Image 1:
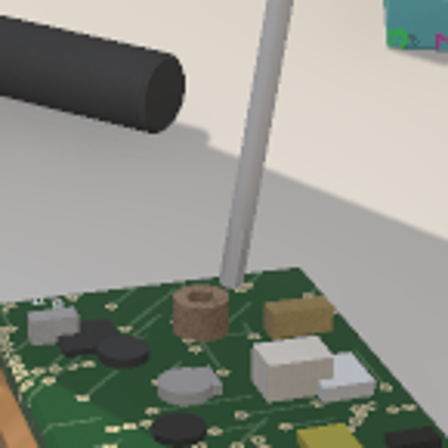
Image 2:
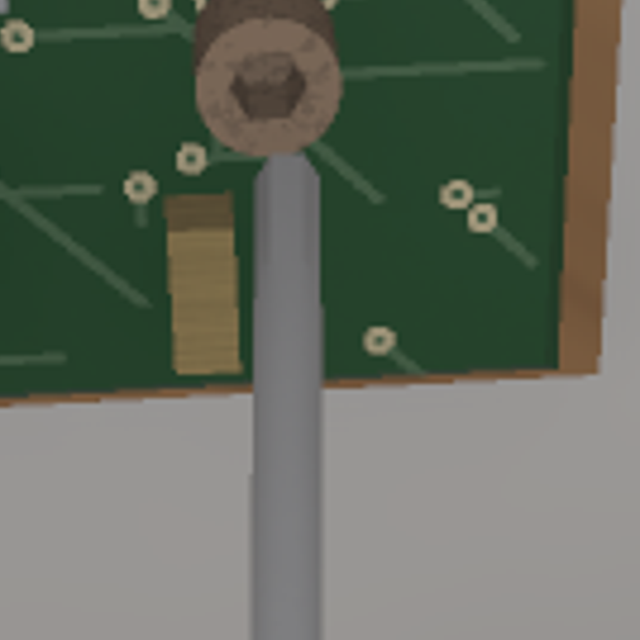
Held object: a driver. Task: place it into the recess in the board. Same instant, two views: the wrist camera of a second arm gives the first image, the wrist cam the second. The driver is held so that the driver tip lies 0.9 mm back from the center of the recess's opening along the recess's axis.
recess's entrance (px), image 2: x=268, y=89
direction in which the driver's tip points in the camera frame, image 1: [-0.20, 0.89, 0.40]

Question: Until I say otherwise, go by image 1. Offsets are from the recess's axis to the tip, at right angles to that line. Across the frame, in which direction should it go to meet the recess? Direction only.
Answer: left

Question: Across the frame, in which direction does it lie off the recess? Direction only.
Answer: right
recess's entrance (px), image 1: x=201, y=296

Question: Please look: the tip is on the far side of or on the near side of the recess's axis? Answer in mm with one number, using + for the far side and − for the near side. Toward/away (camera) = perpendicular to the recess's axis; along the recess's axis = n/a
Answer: +2.4
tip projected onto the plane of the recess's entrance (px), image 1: x=230, y=289
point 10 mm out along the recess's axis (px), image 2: x=277, y=177
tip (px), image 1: x=230, y=284
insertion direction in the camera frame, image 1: [-0.07, 0.91, 0.40]

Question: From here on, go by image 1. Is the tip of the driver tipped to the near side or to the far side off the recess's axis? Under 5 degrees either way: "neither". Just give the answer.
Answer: neither

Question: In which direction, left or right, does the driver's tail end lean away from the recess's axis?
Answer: right
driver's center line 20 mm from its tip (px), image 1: x=251, y=163
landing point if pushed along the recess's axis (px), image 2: x=287, y=168
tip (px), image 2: x=288, y=176

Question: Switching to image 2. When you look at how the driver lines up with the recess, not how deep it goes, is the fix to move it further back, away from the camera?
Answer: No

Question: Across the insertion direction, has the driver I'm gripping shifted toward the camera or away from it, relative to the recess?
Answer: It has shifted away from the camera.

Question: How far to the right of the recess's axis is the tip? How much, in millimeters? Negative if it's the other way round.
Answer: +0.6
